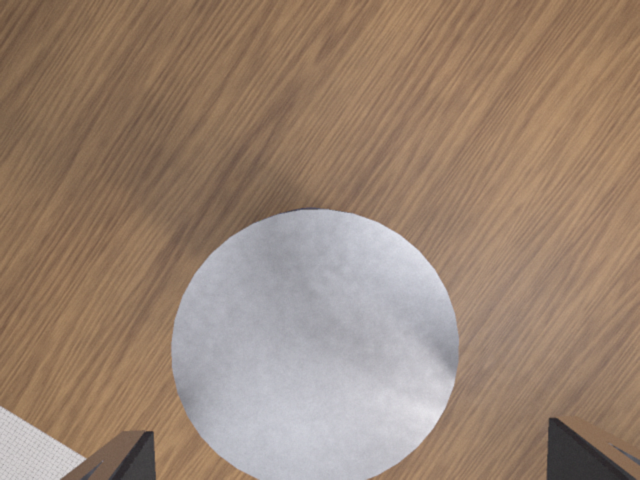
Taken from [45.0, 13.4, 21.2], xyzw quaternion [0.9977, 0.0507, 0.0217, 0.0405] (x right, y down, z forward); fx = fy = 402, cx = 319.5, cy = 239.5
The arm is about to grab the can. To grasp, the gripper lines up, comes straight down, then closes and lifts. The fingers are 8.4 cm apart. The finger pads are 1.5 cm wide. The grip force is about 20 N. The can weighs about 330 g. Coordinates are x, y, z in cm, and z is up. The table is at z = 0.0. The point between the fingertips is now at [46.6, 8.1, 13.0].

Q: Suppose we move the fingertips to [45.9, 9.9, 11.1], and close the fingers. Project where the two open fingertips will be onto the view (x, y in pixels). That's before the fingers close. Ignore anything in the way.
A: [160, 350] and [487, 342]

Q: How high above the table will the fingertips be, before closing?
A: 11.1 cm

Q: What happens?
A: It's held firmly, and lifts cleanly.
